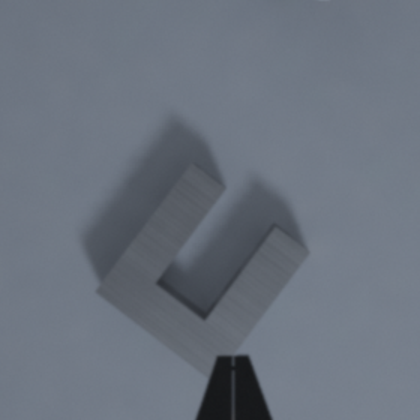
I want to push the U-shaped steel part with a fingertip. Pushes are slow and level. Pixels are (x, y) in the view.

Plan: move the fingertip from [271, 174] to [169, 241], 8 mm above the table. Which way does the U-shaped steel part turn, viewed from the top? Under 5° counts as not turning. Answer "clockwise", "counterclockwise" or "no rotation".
counterclockwise

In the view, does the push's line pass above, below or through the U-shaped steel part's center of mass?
Above it

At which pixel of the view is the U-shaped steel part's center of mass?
[197, 276]

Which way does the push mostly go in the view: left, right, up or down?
left
